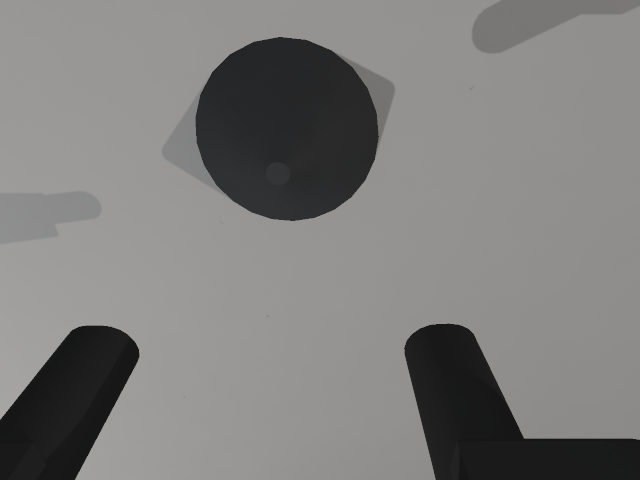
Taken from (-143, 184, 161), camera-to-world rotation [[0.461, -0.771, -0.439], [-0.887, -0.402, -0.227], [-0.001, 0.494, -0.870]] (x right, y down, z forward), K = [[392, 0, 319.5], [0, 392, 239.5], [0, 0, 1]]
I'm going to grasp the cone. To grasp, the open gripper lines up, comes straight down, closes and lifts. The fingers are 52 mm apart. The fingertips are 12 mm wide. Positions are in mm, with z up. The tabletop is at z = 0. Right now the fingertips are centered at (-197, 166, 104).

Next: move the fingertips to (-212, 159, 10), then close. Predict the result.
It slips out as the fingers close.

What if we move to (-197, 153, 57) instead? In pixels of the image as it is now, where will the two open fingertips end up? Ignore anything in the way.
(242, 249) and (410, 248)

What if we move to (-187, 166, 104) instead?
(153, 311) and (434, 310)

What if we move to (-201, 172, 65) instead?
(171, 248) and (353, 247)

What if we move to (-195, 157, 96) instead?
(199, 325) and (439, 324)

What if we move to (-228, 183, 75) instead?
(95, 322) and (276, 321)

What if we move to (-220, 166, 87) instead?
(143, 356) and (344, 355)
